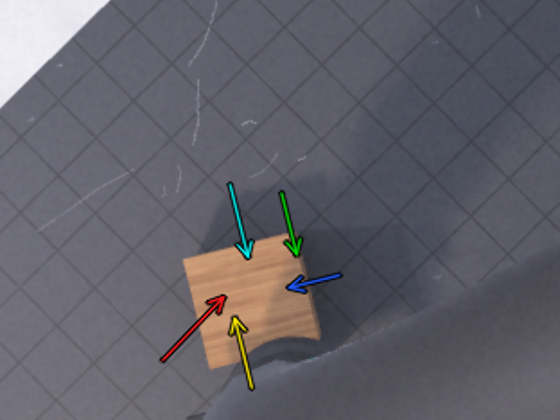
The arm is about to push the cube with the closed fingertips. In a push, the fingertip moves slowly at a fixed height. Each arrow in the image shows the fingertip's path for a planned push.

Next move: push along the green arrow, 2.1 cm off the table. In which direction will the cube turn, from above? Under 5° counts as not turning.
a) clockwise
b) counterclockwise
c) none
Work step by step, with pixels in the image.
The push goes from [281, 192] to [296, 254].
In the image, it goes mostly down.
The center of mass is at [255, 296].
The push's line passes right of the center of mass.
Pushing down, right of the center of mass, turns it clockwise.
Answer: a
